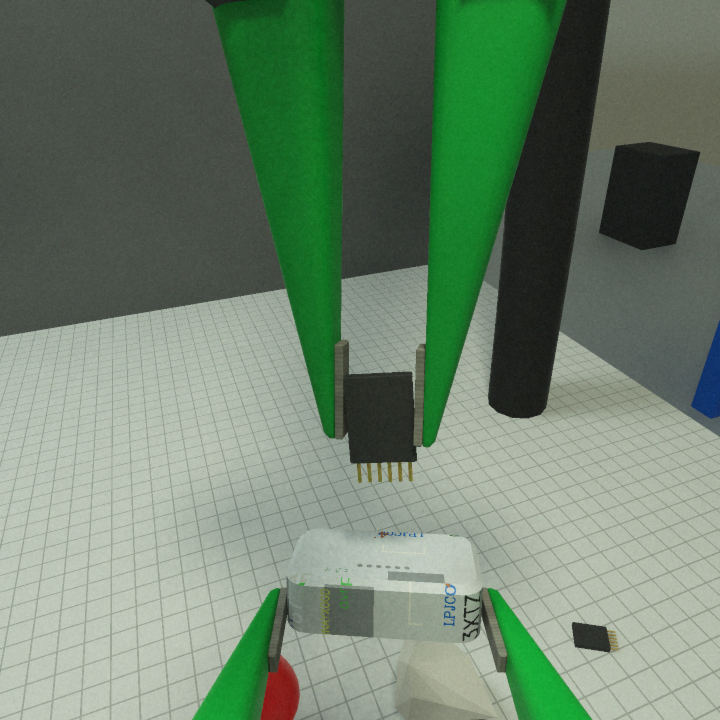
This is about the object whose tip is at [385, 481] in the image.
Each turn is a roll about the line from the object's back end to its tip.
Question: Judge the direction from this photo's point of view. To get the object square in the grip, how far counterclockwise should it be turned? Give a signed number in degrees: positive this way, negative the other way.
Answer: -8
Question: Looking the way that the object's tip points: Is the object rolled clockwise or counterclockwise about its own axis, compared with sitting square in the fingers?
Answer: Counterclockwise
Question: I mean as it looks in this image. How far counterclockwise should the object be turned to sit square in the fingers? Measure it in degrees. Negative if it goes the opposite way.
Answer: -8
